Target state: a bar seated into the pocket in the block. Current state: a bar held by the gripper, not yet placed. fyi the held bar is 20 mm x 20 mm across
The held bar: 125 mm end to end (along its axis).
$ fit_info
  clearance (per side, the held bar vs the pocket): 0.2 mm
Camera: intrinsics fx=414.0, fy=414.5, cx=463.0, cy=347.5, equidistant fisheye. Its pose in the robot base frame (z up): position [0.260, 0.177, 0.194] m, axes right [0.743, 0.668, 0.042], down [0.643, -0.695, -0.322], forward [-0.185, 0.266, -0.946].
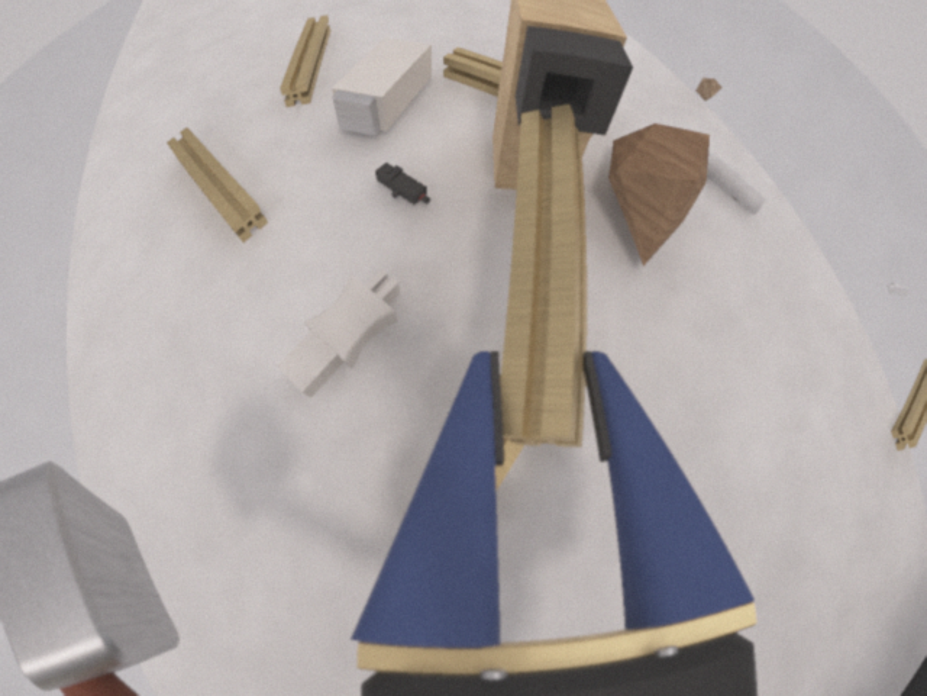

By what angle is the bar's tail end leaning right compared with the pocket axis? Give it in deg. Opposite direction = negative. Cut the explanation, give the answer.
-6

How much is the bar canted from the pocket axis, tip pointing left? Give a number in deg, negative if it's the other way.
-6

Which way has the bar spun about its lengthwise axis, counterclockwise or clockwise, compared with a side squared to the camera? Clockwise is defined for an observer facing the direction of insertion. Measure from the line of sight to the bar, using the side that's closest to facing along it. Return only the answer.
counterclockwise

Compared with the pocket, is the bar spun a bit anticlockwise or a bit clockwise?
anticlockwise

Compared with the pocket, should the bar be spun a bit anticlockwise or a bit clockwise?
clockwise

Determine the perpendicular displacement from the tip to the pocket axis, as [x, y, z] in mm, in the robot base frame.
[4.0, 3.5, 9.5]

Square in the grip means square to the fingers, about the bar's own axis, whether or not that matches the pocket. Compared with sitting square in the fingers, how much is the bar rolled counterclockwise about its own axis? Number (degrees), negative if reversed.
25

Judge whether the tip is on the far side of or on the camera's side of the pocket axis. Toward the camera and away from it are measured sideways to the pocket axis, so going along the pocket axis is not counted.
far side

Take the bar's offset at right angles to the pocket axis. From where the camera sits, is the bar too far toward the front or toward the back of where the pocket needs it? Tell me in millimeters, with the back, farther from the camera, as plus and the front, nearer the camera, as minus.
+7 mm

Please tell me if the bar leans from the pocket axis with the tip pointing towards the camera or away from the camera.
away

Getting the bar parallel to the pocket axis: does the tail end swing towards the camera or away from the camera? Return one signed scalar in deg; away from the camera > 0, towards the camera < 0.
3

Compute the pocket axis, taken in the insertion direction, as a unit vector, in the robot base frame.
[-0.66, 0.75, 0.00]

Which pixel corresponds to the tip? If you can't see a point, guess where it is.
(552, 126)

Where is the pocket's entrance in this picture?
(566, 95)

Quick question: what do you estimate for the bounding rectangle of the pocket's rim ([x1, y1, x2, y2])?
[537, 73, 595, 116]

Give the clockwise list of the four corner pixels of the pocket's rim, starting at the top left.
(546, 73), (595, 80), (583, 116), (537, 110)

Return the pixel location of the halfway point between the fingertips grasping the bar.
(540, 354)

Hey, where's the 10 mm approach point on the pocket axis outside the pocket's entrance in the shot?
(569, 109)

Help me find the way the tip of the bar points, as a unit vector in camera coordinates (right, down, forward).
[0.12, -0.94, 0.33]

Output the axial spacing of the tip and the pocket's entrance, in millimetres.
11 mm

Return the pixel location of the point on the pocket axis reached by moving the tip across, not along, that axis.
(569, 111)

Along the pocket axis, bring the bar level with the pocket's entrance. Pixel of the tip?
(549, 110)
